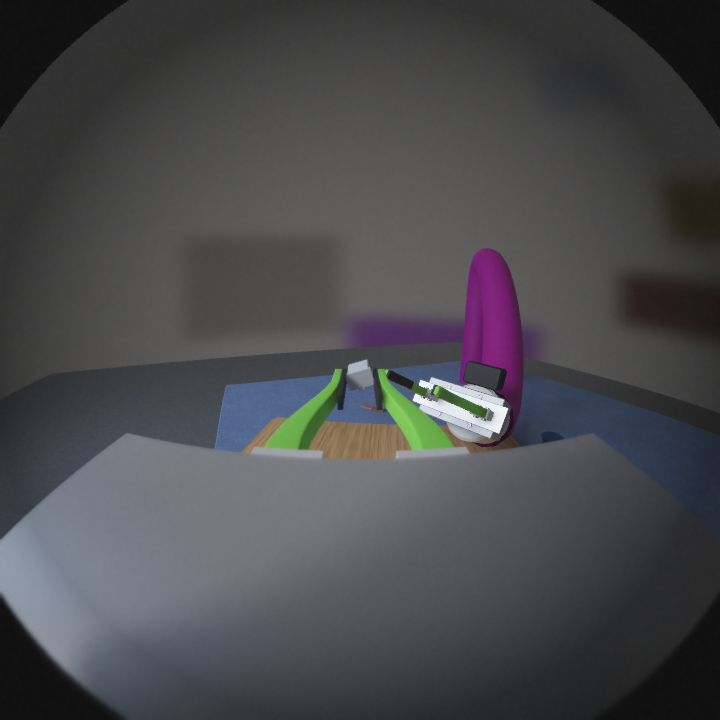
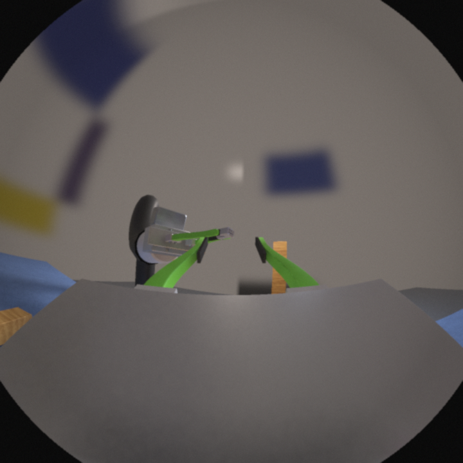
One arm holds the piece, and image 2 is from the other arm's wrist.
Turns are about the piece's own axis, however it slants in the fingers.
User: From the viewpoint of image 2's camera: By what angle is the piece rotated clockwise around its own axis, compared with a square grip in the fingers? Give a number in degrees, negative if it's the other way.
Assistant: +17
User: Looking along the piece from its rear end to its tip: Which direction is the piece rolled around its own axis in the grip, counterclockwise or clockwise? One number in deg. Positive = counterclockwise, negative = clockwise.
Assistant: +17
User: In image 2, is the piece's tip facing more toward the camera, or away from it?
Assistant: Toward
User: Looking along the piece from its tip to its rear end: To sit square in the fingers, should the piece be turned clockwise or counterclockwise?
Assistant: Counterclockwise
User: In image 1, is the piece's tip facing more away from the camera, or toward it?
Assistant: Away
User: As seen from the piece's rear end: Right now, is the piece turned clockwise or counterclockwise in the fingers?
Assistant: Counterclockwise
